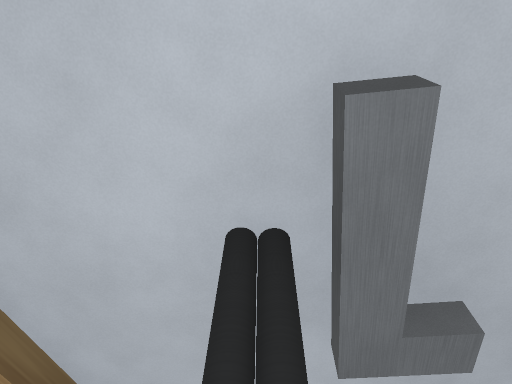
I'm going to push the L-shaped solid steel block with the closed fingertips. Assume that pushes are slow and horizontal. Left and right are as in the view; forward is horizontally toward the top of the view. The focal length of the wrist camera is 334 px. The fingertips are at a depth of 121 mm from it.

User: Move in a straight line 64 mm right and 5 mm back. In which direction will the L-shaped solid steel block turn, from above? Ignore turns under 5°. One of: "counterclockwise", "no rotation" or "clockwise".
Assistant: clockwise

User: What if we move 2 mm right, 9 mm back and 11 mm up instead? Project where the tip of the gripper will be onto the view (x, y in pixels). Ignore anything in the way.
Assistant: (261, 292)

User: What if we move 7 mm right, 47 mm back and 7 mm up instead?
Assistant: (274, 354)

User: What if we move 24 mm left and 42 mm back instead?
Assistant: (200, 330)
